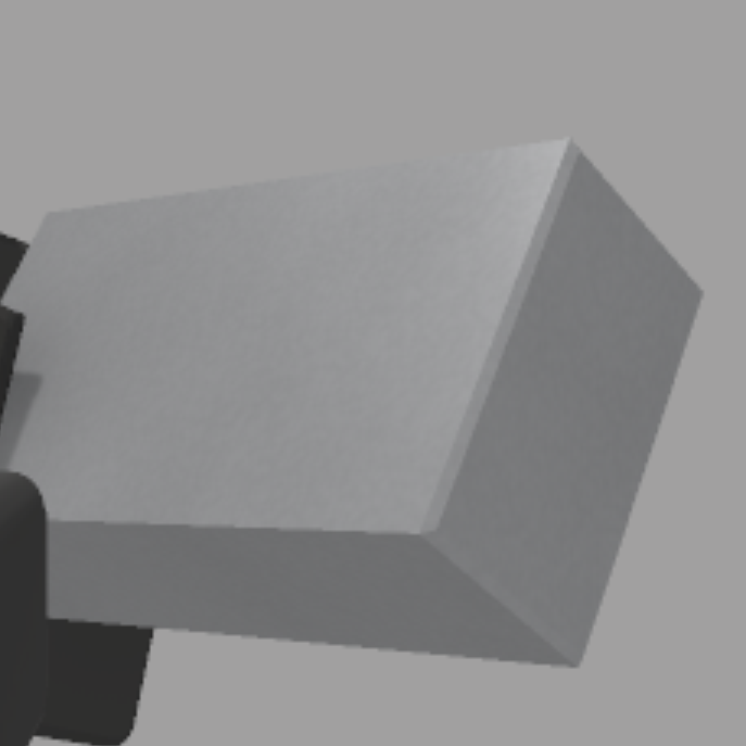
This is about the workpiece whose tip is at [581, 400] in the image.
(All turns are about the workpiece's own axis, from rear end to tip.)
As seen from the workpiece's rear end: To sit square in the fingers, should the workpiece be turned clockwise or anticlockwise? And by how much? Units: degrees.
clockwise, 16°
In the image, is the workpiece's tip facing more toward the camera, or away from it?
toward
